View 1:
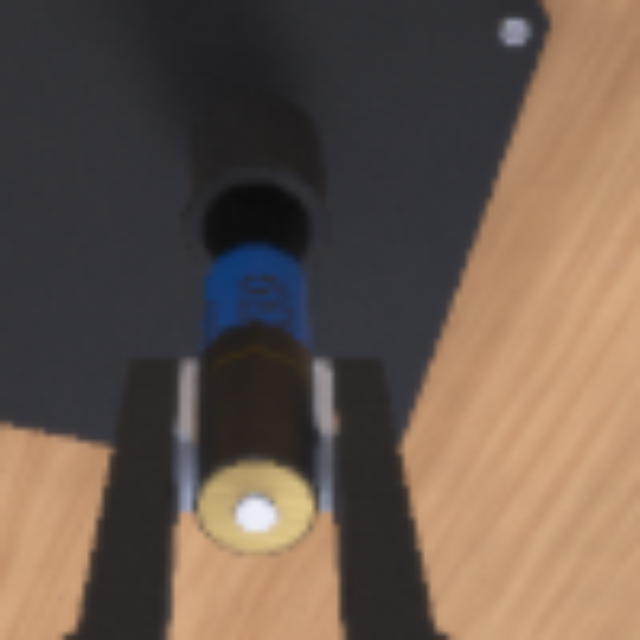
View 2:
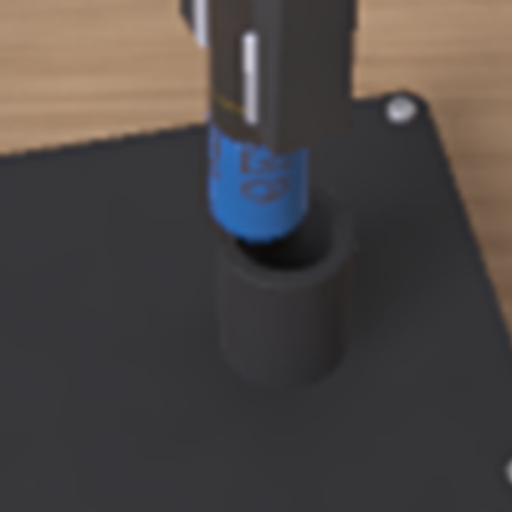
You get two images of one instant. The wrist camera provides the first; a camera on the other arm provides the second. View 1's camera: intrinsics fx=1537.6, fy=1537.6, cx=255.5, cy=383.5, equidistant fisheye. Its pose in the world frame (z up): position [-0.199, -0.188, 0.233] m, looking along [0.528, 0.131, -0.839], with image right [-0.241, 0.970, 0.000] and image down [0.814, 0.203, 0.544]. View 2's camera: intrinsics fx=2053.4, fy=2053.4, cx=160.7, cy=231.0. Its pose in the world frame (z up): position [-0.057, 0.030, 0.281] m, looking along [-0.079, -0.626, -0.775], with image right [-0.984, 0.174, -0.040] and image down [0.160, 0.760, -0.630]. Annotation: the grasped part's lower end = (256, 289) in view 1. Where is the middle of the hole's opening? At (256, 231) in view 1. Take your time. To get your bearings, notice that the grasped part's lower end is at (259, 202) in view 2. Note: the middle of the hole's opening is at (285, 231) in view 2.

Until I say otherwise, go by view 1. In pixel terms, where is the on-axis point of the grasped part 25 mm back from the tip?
(256, 387)
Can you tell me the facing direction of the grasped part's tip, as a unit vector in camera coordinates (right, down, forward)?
[0.00, -0.54, 0.84]
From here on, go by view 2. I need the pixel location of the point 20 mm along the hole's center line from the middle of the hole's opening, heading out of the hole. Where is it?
(286, 145)
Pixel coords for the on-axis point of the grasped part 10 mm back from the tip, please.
(259, 158)
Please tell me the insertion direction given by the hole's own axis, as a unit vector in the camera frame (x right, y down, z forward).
[0.04, 0.63, 0.78]
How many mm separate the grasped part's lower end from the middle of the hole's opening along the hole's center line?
9.3 mm
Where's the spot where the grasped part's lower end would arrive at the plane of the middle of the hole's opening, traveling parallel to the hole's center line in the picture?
(259, 241)
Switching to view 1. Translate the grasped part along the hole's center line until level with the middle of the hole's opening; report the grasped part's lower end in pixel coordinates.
(256, 258)
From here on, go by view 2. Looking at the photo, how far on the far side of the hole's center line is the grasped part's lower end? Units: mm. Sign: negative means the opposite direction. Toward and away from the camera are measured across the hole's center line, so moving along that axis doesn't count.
-1.9
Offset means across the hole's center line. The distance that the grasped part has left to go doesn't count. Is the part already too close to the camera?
Yes
